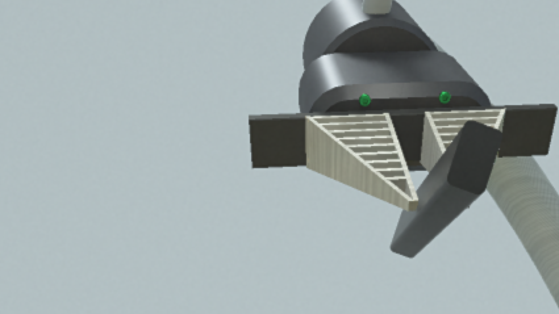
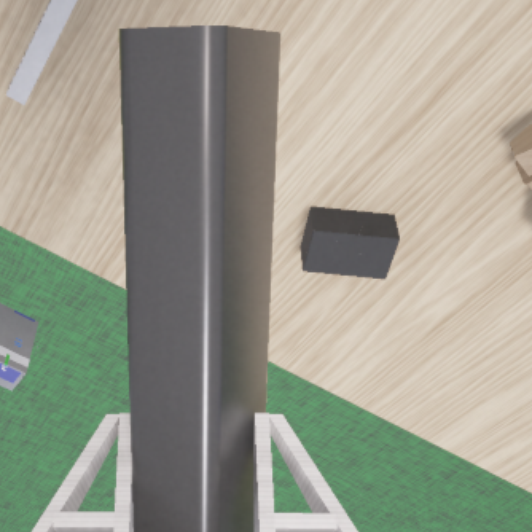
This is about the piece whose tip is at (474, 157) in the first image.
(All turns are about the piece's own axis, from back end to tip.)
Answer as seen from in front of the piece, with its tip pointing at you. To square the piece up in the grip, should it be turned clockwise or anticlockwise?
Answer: Anticlockwise
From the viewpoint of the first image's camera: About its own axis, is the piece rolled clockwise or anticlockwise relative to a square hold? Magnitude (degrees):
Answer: Clockwise, 23°
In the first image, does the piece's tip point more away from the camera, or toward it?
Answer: Toward
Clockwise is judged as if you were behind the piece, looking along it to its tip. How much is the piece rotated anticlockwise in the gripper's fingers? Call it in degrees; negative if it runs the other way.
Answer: 23
